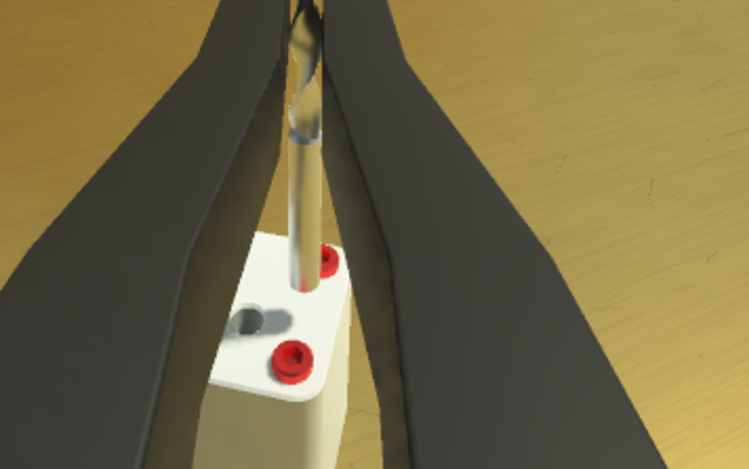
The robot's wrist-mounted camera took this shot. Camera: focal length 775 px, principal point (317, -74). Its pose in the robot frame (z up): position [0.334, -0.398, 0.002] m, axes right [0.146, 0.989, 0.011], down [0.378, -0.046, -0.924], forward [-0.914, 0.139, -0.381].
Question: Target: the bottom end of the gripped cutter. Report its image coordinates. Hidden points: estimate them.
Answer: (304, 282)

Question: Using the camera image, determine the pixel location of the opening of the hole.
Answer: (247, 318)

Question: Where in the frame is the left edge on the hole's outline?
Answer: (231, 319)

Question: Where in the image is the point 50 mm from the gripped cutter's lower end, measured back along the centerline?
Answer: (306, 12)

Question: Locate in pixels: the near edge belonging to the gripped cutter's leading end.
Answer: (305, 292)

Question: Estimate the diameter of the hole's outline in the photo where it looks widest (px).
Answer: 33 px

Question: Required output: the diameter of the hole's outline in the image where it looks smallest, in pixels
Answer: 27 px

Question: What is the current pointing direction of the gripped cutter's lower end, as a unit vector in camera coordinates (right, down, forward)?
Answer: [-0.01, 0.92, 0.38]

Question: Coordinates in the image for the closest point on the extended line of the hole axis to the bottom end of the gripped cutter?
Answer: (246, 283)

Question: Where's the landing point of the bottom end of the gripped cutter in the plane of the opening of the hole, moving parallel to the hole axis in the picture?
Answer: (304, 317)

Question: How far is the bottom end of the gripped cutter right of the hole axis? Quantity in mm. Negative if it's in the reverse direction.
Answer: 9

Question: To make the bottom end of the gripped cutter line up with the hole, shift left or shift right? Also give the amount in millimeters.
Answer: left, 9 mm

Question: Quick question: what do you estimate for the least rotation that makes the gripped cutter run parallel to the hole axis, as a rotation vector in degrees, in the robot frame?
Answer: [0, 0, 0]

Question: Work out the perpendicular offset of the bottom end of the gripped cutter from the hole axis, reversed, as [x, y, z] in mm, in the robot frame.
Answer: [-1.1, -9.4, 0.0]

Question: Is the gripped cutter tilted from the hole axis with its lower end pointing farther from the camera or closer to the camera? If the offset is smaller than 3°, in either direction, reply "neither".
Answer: neither

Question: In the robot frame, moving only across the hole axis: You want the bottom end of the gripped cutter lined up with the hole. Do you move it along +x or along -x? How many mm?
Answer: -x, 1 mm

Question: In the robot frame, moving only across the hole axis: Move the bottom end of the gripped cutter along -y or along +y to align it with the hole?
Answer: -y

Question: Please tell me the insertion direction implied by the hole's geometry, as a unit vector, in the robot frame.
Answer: [0.00, 0.00, -1.00]
